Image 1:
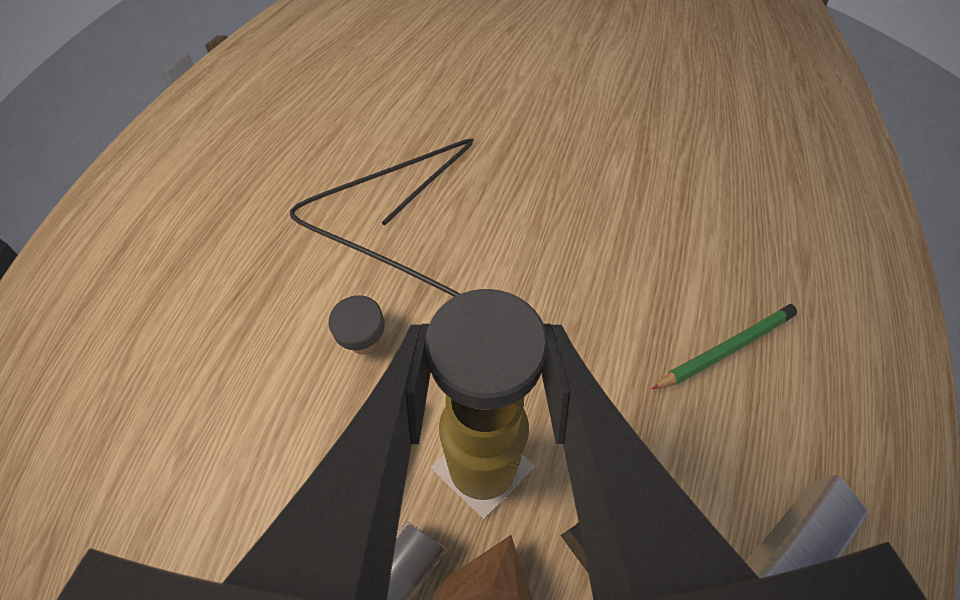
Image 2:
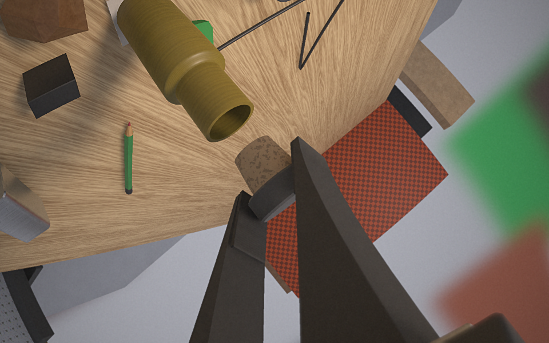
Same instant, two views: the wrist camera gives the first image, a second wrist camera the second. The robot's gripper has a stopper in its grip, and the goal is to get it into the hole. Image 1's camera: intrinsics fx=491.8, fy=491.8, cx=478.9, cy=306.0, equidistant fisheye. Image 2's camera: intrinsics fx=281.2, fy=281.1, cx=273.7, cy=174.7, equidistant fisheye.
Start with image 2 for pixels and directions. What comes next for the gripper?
It's lined up and straight, so slide it straight in.
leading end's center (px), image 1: [485, 380]
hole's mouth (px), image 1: [484, 399]
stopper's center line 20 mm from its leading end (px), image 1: [486, 355]
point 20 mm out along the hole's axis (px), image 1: [485, 378]
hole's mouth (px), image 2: [230, 122]
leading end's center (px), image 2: [252, 150]
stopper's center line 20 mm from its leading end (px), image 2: [277, 182]
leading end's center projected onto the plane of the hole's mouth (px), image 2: [230, 122]
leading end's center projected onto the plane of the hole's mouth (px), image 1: [485, 400]
